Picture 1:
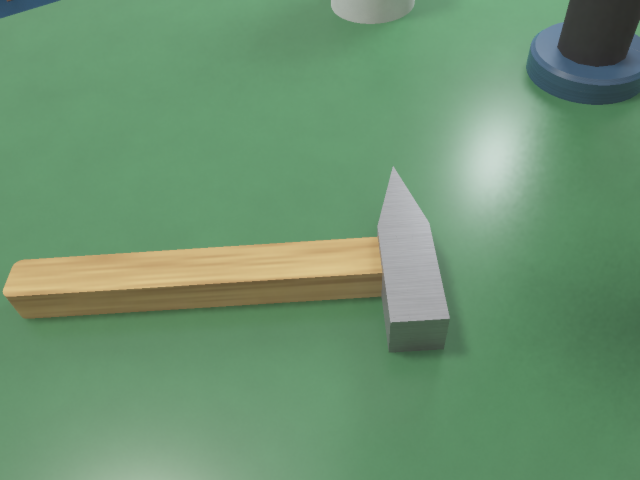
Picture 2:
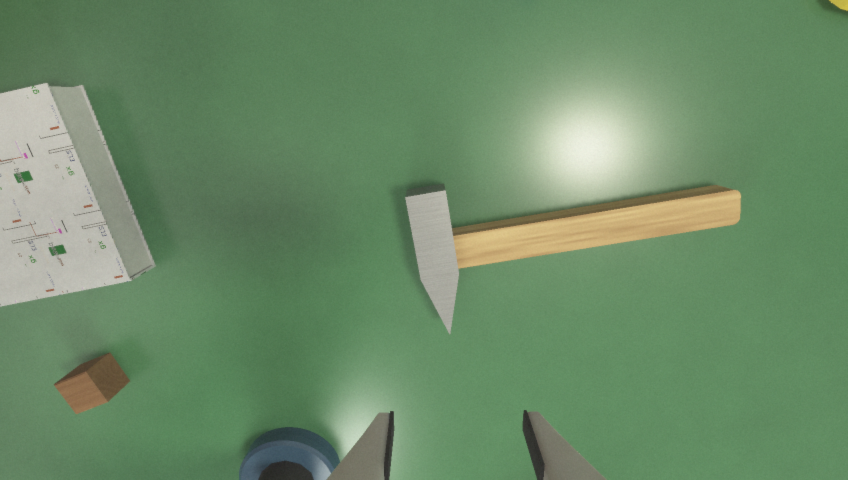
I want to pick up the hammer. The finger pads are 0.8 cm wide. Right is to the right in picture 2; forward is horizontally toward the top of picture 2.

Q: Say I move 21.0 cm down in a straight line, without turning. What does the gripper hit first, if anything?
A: The hammer
